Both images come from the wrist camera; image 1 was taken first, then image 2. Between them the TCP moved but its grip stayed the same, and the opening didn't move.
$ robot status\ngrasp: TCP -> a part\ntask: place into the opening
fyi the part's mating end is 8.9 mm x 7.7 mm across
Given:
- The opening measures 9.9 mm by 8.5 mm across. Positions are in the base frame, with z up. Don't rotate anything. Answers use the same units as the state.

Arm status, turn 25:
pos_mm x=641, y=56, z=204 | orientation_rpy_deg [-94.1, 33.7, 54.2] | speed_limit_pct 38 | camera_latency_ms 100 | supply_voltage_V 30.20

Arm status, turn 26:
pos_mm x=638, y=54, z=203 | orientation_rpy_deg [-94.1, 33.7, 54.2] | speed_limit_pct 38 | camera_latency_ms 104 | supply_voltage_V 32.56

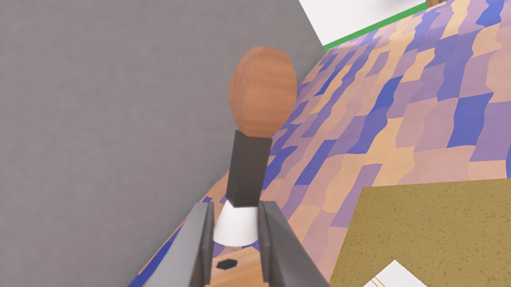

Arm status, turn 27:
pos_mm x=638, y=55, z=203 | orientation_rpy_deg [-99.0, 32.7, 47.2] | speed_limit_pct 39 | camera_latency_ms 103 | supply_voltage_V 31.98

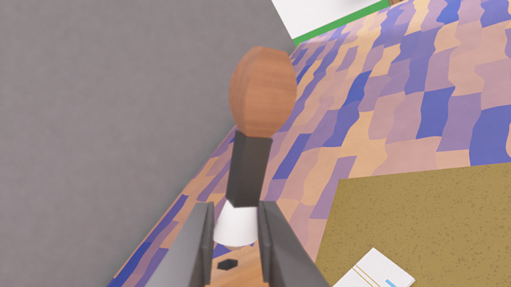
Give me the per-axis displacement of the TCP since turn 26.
x=0, y=1, z=0
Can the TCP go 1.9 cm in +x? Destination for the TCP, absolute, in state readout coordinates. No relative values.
x=657, y=55, z=203
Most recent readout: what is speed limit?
39%
